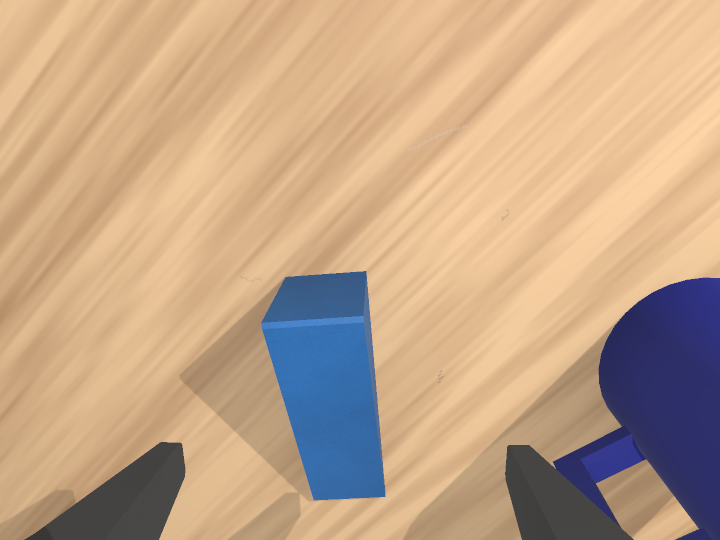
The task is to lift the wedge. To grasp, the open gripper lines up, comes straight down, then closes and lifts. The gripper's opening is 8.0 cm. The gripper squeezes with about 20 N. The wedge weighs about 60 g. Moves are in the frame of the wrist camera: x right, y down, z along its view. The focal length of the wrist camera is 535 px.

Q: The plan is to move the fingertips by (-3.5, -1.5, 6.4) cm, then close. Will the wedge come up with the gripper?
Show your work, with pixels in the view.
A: Open fingertips: (145, 356) and (361, 356)
Their height above the table: 0.9 cm
Way in: a finger hits the wedge at (359, 380).
Answer: No

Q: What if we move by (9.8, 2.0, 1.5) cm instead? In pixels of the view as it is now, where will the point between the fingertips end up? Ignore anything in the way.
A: (699, 512)

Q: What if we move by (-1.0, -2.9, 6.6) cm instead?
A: (321, 317)

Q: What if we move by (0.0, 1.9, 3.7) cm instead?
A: (347, 476)

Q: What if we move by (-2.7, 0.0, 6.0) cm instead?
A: (273, 399)
